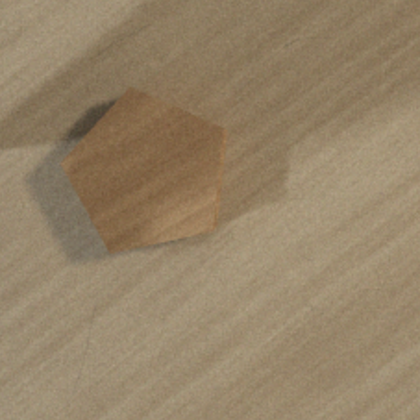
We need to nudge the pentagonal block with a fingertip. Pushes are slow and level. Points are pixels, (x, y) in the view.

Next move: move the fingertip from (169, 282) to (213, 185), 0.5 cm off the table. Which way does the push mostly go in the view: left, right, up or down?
up

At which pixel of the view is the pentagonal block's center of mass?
(151, 171)

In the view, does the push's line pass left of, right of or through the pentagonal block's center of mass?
Right of it

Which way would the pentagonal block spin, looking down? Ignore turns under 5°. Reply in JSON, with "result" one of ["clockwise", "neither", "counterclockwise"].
{"result": "counterclockwise"}
